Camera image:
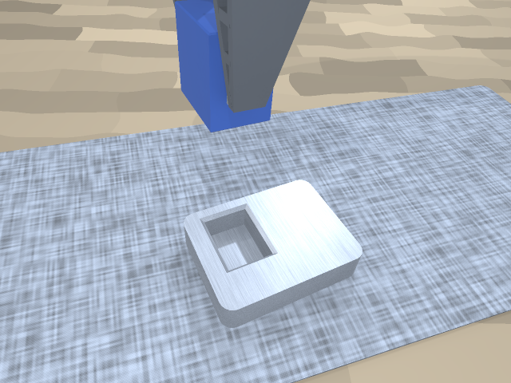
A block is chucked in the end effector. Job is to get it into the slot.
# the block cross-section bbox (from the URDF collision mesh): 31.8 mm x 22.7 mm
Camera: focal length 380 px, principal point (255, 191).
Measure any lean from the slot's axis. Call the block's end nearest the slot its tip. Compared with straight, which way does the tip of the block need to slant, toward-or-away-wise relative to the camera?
Away from the camera
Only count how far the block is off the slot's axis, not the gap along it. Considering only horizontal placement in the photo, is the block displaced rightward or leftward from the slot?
It's displaced leftward.
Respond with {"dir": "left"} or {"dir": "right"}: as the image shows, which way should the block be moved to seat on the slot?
{"dir": "right"}
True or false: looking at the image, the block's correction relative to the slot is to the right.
True
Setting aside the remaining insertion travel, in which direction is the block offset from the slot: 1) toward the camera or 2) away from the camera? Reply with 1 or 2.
1
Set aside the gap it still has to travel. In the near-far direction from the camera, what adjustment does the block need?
Move it farther from the camera.
